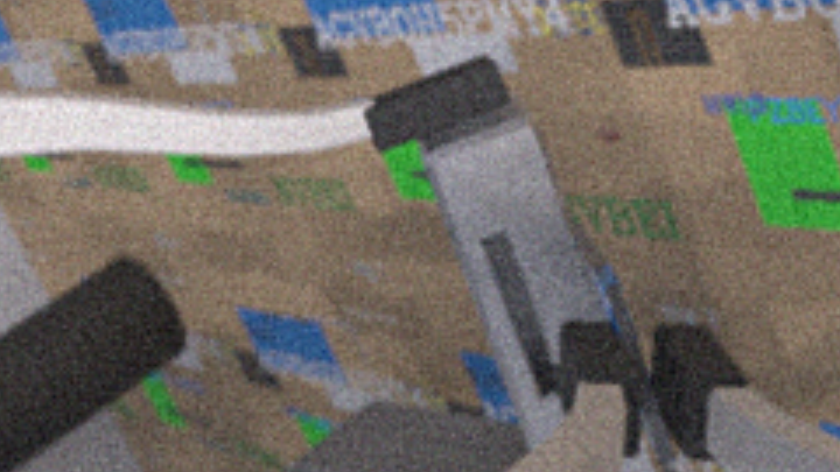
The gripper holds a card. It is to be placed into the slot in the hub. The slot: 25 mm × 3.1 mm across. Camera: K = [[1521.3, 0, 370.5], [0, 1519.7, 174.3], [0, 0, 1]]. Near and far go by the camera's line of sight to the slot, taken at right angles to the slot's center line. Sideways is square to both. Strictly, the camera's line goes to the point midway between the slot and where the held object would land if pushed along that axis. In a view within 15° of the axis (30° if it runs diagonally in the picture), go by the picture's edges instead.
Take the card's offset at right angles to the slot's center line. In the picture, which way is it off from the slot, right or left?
right
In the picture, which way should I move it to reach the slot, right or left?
left
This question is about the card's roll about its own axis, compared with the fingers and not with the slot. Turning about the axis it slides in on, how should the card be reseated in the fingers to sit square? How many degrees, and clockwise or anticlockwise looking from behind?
21 degrees clockwise
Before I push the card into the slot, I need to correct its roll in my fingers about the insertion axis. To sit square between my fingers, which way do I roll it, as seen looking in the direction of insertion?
Clockwise
